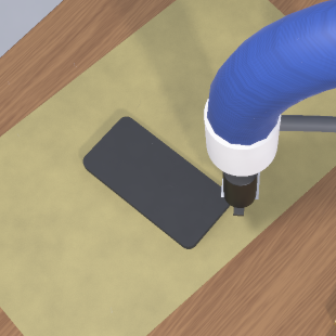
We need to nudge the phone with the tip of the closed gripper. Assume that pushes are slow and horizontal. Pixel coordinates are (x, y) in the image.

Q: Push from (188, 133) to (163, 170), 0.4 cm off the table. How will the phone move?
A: It slides along with almost no turn.

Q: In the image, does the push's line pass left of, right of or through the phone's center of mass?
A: Through it

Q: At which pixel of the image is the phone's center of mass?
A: (156, 181)

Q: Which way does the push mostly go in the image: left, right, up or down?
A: down
